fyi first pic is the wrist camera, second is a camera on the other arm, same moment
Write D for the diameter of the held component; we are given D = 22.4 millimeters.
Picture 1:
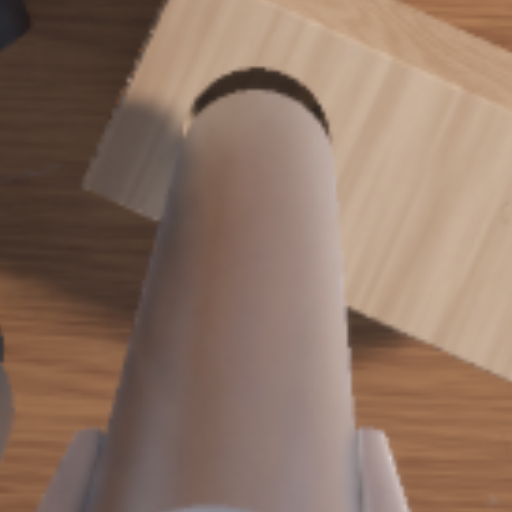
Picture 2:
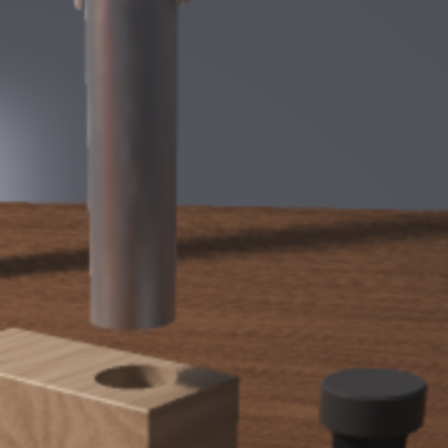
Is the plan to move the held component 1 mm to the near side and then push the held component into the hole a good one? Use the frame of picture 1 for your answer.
Not yet. That move goes the wrong way. Shift the held component 1 mm to the far side. Then slide it straight in.
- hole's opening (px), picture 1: [256, 142]
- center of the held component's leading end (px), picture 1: [255, 169]
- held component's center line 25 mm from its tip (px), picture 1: [249, 236]
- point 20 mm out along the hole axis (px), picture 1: [252, 187]
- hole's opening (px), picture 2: [135, 376]
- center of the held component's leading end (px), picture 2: [133, 319]
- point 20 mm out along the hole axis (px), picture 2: [135, 303]
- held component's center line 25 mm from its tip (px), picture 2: [132, 223]
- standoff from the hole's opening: 16 mm
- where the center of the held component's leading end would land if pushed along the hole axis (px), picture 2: [133, 377]
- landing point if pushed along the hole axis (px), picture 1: [258, 134]
